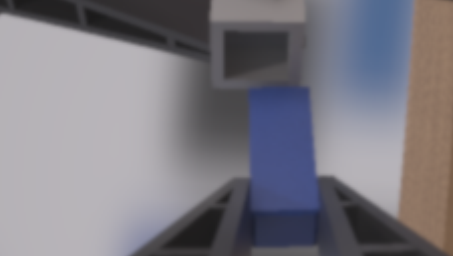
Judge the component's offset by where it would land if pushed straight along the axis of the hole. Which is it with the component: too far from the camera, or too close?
Too far from the camera, 12.7 mm.
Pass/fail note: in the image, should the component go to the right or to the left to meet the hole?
To the left
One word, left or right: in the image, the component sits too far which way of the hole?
right
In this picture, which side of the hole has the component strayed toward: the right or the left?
It has strayed toward the right.
